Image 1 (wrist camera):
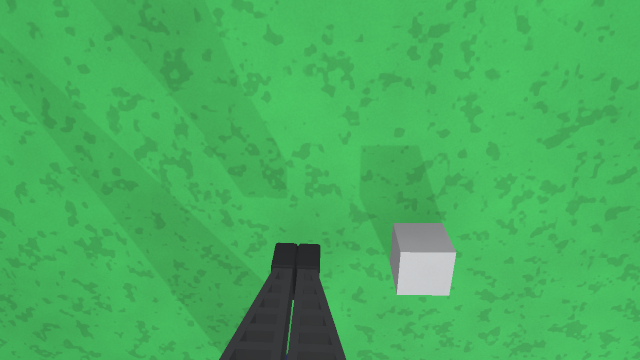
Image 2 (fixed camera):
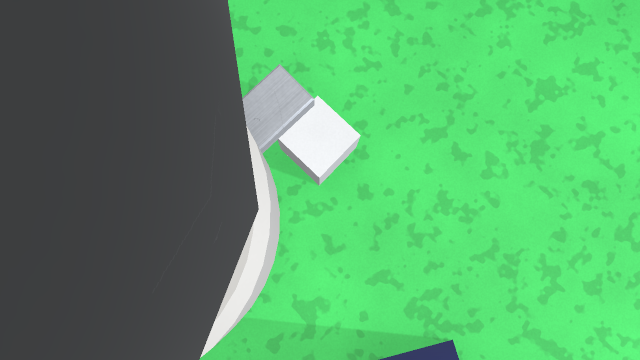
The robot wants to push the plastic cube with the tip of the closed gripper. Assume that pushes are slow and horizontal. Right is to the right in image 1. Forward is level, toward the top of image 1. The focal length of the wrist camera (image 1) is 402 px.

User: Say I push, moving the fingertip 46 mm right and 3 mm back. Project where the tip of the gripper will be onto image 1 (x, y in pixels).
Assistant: (404, 266)

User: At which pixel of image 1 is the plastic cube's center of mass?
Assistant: (420, 258)

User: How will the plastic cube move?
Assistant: It slides along with almost no turn.

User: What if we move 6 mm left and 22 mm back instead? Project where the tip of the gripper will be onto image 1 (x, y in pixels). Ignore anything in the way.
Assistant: (287, 299)

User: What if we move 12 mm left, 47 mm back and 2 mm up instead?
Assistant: (274, 342)

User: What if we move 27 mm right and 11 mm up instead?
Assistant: (361, 277)

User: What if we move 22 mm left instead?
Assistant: (246, 259)

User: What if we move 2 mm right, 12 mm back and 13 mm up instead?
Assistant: (300, 302)
